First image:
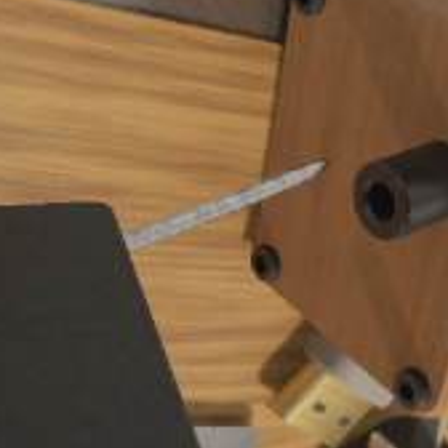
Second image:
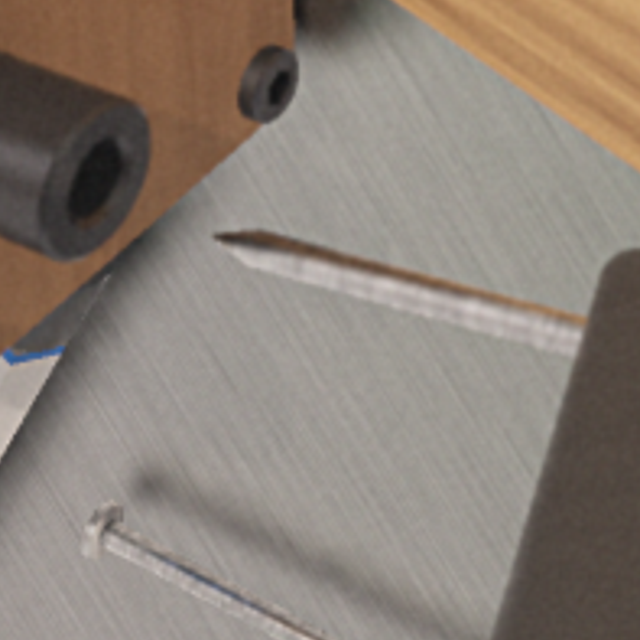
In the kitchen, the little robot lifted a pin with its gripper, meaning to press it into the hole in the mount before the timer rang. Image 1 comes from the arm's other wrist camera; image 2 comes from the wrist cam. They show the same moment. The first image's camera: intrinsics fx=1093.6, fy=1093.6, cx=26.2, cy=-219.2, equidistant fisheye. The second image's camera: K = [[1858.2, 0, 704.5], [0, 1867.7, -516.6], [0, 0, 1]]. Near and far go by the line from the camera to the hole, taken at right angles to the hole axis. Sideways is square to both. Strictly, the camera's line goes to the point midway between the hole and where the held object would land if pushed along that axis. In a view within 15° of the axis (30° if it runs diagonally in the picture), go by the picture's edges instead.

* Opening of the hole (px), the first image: (378, 202)
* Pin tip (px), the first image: (329, 162)
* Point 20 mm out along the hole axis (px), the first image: (246, 246)
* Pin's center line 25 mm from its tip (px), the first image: (150, 233)
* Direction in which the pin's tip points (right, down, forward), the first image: [0.91, -0.15, 0.39]
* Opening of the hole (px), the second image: (100, 181)
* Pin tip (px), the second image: (214, 236)
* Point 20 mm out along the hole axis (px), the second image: (359, 284)
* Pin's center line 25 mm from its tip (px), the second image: (543, 326)
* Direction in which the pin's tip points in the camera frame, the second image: [-0.91, -0.05, 0.42]
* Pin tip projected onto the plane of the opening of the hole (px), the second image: (148, 209)
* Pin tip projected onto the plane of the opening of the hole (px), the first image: (363, 152)

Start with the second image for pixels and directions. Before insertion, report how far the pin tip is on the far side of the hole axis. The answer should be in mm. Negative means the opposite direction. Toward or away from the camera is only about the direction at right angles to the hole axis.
6.6

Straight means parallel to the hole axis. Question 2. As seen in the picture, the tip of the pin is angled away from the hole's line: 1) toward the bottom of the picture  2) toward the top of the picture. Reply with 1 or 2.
1

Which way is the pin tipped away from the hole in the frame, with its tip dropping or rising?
dropping

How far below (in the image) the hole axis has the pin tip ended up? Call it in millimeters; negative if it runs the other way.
0.5

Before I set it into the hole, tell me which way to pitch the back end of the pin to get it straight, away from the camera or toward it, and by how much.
Away from the camera by 4.5°

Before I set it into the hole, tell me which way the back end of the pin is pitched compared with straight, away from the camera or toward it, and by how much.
Toward the camera by 4.5°
